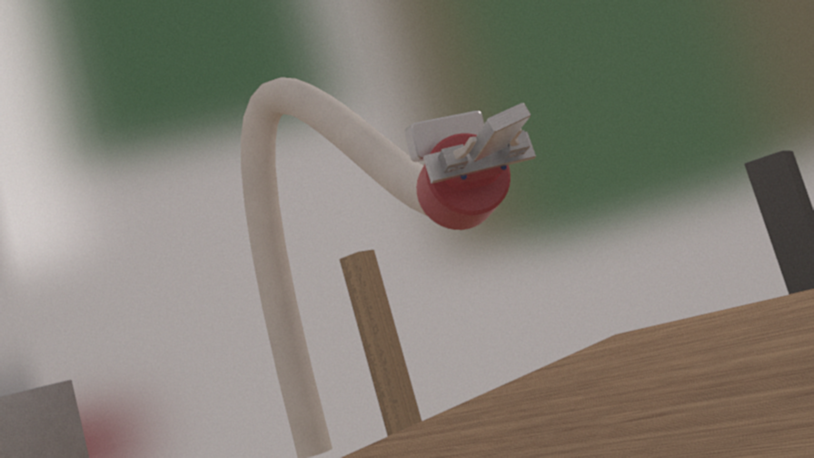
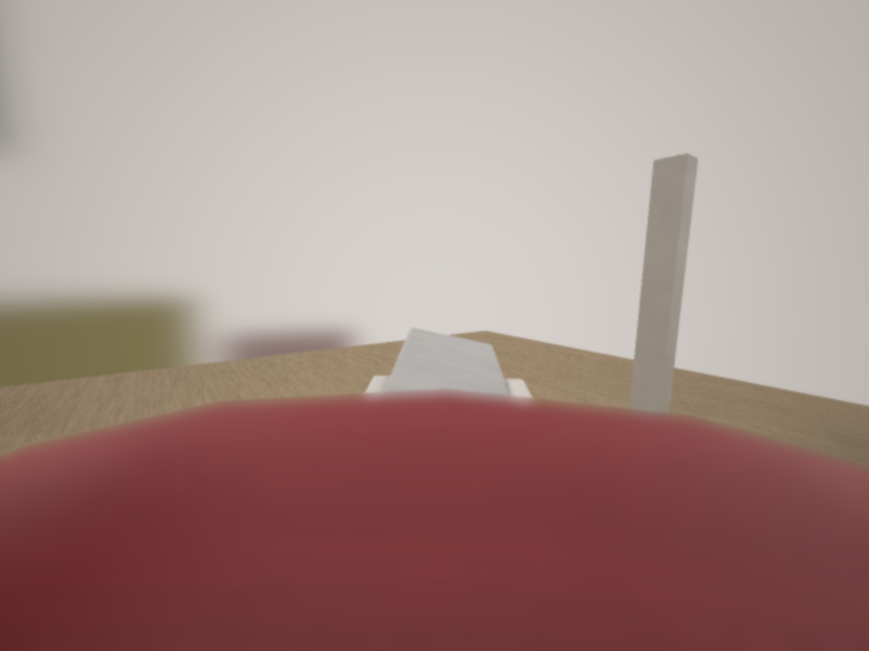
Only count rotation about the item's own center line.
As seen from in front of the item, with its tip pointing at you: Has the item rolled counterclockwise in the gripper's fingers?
yes
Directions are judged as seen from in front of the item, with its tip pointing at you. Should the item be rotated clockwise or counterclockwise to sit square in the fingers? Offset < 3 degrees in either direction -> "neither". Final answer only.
clockwise
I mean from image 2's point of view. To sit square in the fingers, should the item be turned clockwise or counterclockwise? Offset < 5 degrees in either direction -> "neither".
counterclockwise
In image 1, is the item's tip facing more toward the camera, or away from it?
toward
